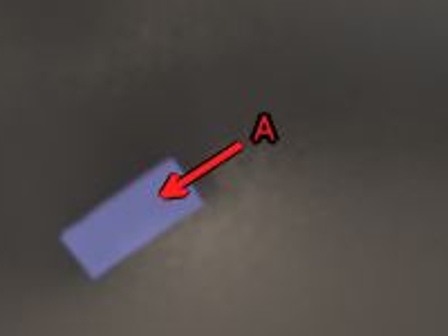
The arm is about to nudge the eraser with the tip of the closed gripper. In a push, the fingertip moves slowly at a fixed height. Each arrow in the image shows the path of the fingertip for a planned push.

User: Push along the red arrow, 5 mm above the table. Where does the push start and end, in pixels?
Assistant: From (239, 145) to (164, 194)

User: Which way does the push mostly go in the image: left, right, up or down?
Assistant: left

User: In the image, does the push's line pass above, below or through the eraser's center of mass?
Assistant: Through it

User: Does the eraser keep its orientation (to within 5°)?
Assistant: Yes.
